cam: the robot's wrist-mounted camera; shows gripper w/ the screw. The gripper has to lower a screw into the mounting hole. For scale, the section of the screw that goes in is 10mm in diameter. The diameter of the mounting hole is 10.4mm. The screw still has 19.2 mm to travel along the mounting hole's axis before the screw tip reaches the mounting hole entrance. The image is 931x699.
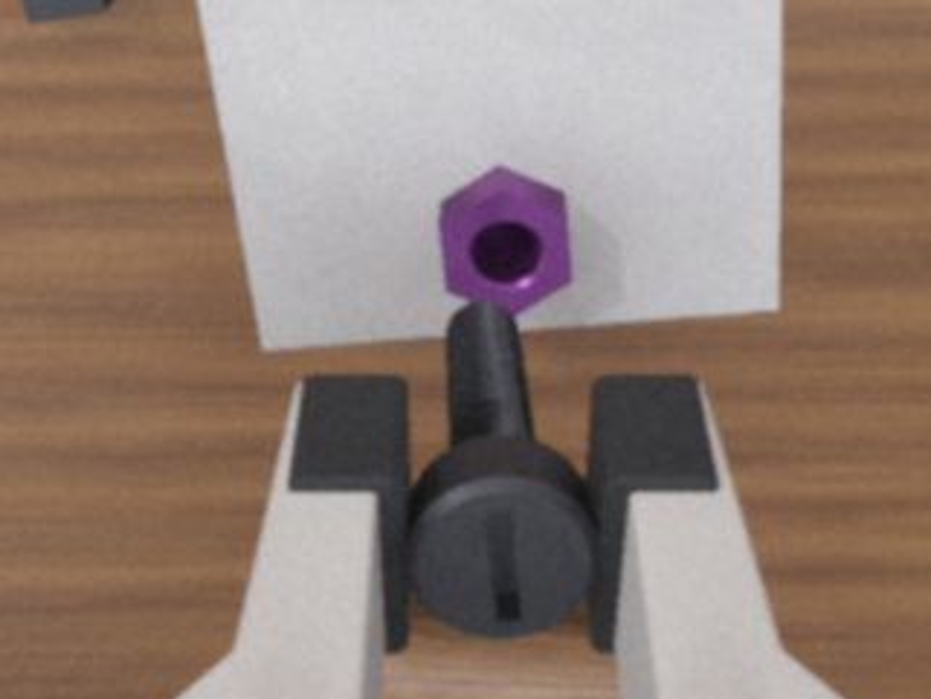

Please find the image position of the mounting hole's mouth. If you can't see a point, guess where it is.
x=506, y=255

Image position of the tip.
x=482, y=332

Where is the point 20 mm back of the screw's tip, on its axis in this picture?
x=489, y=413

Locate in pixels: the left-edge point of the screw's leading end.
x=445, y=334

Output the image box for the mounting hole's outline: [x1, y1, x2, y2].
[470, 223, 542, 286]

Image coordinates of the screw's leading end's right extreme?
x=518, y=330

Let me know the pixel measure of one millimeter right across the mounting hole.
7.0

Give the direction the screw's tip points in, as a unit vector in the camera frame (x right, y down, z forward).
[-0.03, -0.35, 0.94]

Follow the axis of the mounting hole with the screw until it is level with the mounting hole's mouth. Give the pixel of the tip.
x=480, y=259

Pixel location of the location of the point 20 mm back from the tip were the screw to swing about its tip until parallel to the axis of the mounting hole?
x=484, y=425

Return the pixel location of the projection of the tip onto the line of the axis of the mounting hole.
x=510, y=328

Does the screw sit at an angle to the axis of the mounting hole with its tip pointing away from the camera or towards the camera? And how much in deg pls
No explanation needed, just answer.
5° away

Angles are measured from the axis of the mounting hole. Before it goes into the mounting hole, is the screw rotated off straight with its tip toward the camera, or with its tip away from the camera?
It's rotated with its tip away from the camera.

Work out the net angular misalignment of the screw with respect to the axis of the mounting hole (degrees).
5
